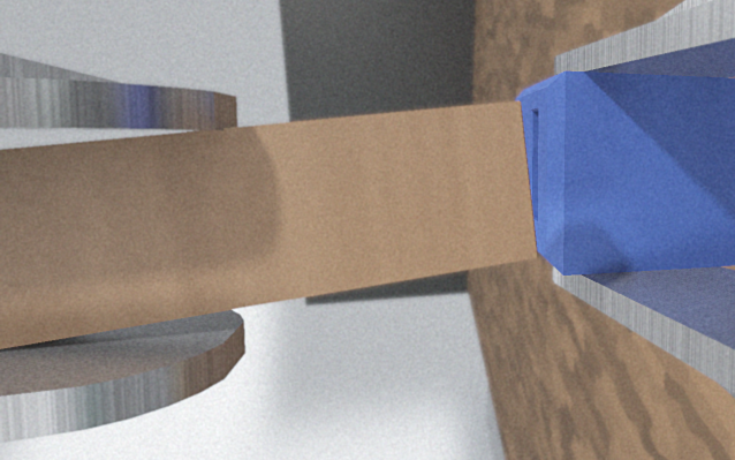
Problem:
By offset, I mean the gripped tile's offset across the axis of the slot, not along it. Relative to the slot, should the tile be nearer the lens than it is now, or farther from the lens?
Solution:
Farther
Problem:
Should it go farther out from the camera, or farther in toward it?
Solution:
Farther out from the camera, 28.8 mm.
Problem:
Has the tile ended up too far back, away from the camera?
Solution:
No
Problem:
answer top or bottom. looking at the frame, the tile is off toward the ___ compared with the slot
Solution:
bottom
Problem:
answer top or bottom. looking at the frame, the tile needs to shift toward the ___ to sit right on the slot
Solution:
top
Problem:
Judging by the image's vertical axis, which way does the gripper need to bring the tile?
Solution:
Up
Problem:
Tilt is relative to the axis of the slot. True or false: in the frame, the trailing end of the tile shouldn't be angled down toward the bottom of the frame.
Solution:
True
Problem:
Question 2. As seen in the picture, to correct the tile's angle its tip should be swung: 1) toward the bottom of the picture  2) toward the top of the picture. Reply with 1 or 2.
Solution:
1
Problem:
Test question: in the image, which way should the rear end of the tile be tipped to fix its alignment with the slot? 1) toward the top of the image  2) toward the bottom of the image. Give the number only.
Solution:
1
